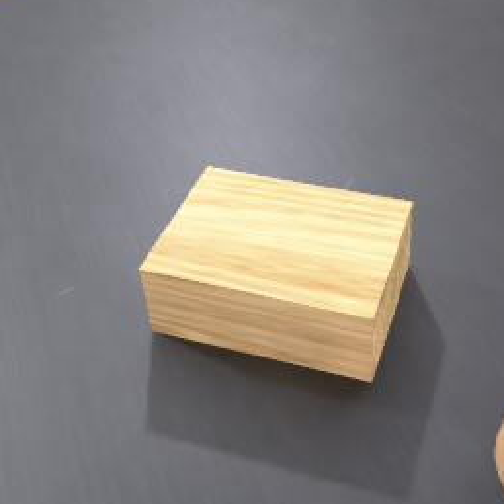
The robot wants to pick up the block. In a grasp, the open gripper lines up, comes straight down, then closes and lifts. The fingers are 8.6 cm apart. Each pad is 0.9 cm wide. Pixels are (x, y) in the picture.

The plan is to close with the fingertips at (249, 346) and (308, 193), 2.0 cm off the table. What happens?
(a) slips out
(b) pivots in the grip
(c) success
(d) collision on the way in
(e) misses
c
